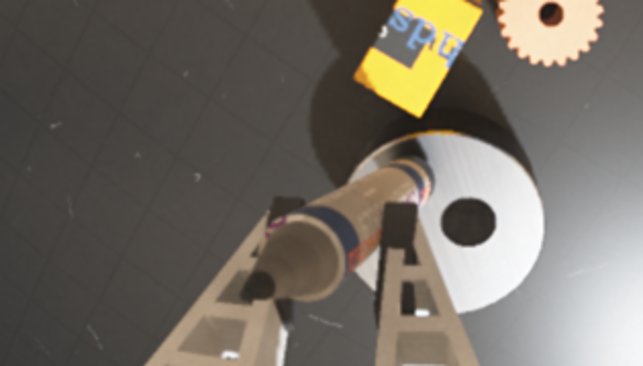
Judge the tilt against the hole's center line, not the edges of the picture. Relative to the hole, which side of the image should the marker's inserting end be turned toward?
Left
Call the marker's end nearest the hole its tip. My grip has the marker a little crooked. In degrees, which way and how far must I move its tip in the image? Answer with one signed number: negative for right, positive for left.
7°
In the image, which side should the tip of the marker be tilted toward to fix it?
Left
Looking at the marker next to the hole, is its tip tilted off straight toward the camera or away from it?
Its tip is tilted off away from the camera.
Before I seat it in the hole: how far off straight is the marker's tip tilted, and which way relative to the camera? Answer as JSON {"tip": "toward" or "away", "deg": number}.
{"tip": "away", "deg": 12}
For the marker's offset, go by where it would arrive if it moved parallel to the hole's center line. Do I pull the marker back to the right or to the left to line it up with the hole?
right
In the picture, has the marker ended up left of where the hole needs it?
Yes
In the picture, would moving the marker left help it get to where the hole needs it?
No
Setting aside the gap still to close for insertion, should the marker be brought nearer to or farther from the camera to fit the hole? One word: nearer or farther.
farther
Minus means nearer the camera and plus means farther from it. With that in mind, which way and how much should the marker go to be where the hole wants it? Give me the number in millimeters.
+14.4 mm
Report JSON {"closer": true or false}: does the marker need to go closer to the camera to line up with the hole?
{"closer": false}
